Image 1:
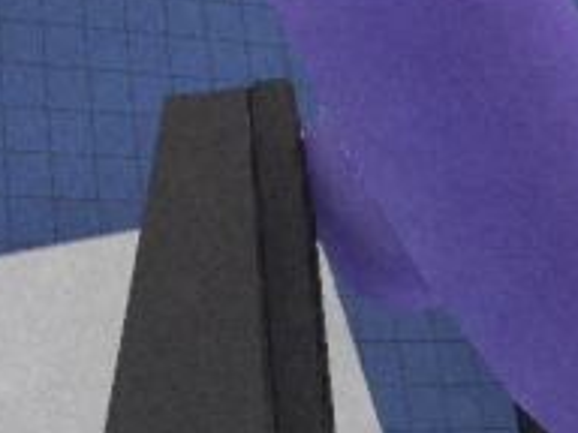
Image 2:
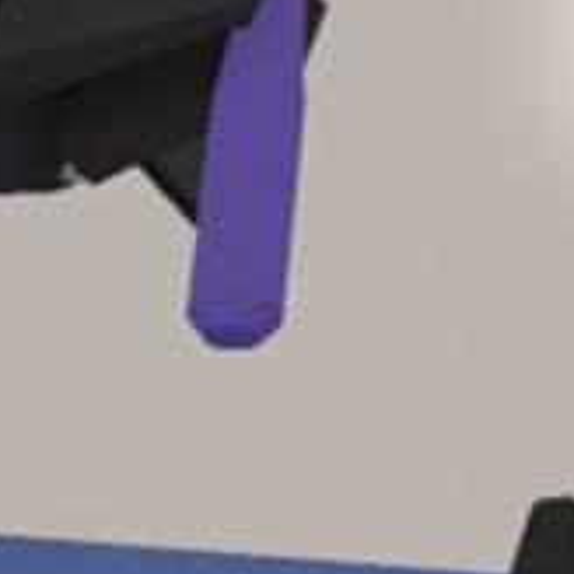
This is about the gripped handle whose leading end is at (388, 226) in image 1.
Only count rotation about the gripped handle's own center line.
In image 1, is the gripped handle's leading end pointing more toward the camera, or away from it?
away

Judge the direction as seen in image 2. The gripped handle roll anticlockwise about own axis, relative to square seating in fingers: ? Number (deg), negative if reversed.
-22

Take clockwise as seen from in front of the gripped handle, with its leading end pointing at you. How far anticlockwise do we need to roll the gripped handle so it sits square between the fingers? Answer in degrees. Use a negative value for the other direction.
22

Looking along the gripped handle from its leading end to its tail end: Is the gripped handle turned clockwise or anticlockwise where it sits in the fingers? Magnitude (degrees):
clockwise, 22 degrees

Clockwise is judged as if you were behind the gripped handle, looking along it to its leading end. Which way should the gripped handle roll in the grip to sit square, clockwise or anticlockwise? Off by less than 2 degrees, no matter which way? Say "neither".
clockwise
